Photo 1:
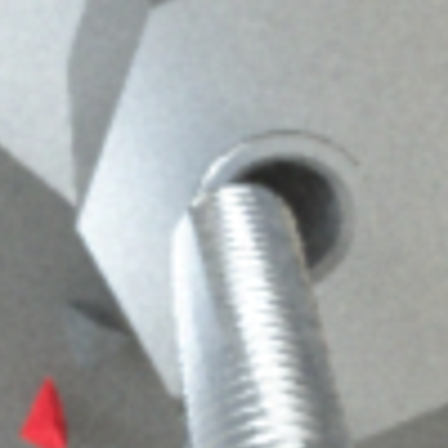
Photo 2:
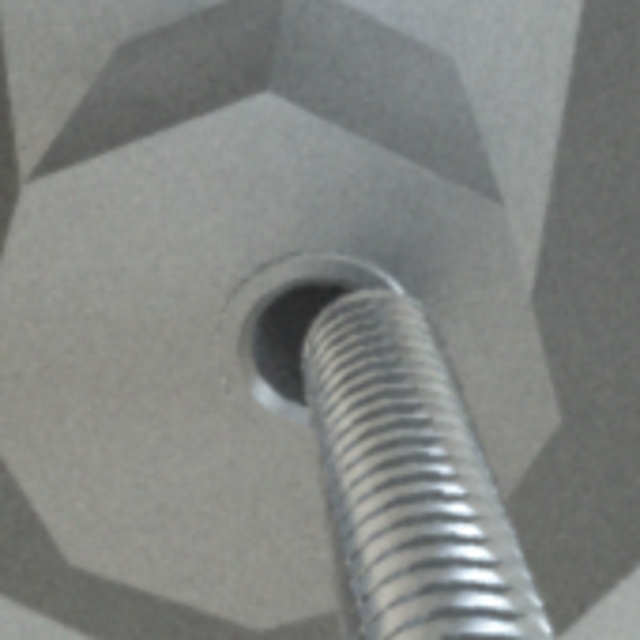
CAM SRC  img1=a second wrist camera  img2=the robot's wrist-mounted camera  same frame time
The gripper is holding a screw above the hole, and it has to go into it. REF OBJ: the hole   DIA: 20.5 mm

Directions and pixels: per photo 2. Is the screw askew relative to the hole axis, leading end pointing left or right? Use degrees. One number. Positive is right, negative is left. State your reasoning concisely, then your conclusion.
Leading end at (372, 351)
50 mm back along its center line: (428, 576)
If it were straight, that would be at (383, 579)
The difference has a component of 45.1 px right
At about 9.8 px/mm, that's 45.1 / 9.8 = 4.6 mm
Its tail end leans asin(4.6 / 50) = 5° that way, so its leading end points left
=> -5
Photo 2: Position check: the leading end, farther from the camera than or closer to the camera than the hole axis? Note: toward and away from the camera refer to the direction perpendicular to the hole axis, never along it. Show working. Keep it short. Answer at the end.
Photo 2: leading end at (372, 351), hole at (319, 354)
Photo 1: leading end at (237, 241), hole at (282, 226)
Let g be the gap along the axis, d the offset away from photo 2's camera, and s the offset to the right in photo 2
s ≈ 7.5 mm
In photo 2 it looks -0.5 mm out along the axis: 0.46 g + 0.89 d - 0.05 s = -0.5
In photo 1 it looks -0.5 mm out along the axis: 0.44 g - 0.45 d - 0.78 s = -0.5
Solving: g = 7.9 mm, d = -4.2 mm
=> Closer
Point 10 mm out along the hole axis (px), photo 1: (292, 253)
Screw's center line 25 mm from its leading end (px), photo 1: (246, 307)
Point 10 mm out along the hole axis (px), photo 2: (318, 387)
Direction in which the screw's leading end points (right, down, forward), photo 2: [-0.07, -0.60, 0.79]
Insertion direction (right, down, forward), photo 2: [0.02, -0.61, 0.79]
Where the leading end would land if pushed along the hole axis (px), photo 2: (370, 326)
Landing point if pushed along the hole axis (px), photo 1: (231, 220)
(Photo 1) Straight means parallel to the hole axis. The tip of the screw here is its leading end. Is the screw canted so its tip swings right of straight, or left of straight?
Right
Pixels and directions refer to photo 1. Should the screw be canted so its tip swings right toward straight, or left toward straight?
Left
